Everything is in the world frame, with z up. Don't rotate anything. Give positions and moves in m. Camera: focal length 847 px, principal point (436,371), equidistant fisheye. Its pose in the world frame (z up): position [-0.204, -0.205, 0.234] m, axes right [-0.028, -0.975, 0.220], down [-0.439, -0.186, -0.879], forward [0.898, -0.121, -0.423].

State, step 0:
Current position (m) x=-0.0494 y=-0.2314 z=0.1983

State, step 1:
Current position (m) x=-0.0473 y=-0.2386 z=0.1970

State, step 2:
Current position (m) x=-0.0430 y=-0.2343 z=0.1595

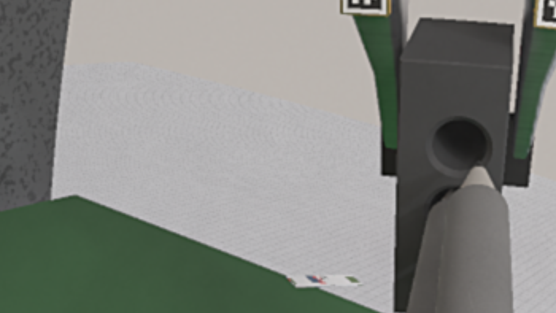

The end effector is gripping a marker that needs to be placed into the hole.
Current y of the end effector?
-0.2343
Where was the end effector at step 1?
x=-0.0473 y=-0.2386 z=0.1970
